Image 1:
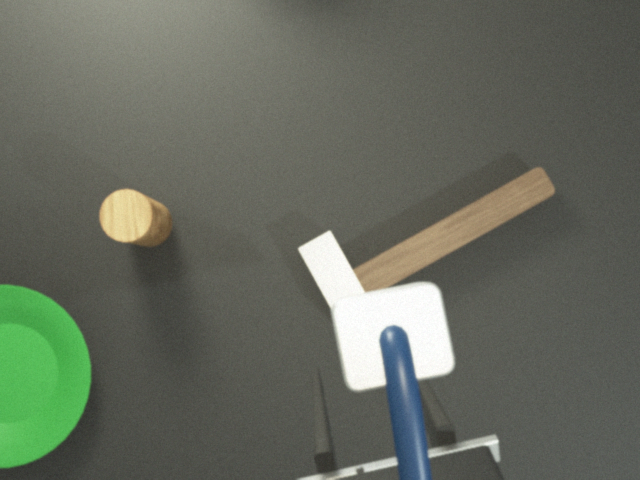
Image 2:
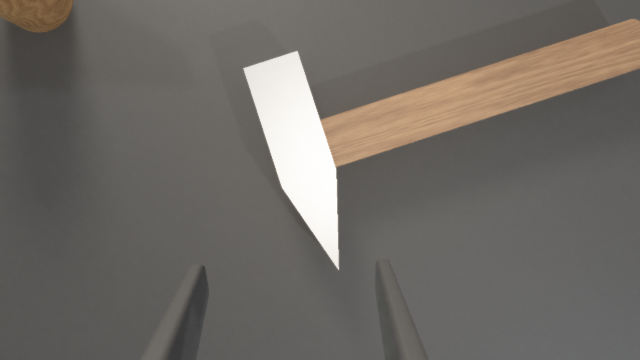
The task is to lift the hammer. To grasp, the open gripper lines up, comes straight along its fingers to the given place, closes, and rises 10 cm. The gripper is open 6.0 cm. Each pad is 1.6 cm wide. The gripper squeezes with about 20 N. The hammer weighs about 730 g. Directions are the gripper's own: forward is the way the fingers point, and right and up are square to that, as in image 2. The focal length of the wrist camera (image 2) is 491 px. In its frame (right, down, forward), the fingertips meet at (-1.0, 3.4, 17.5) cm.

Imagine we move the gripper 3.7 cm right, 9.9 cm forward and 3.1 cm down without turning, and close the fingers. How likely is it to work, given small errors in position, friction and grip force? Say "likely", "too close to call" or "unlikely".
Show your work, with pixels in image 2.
Open fingertips: (312, 201) and (418, 198)
Their height above the table: 1.4 cm
Way in: a finger hits the hammer at (312, 231).
Answer: unlikely

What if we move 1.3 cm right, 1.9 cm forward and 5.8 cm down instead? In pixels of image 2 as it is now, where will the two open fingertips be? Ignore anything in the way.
(261, 348) and (394, 344)

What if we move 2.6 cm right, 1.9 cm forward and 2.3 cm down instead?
(286, 287) and (430, 283)

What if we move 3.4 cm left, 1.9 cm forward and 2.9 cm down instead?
(142, 303) and (285, 299)

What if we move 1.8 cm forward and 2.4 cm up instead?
(207, 194) and (371, 189)

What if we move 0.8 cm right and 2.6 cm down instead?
(237, 330) and (393, 325)

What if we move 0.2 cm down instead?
(207, 282) and (375, 277)

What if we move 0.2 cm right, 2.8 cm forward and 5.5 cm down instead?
(238, 330) and (368, 326)

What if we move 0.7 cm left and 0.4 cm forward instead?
(189, 272) and (354, 268)
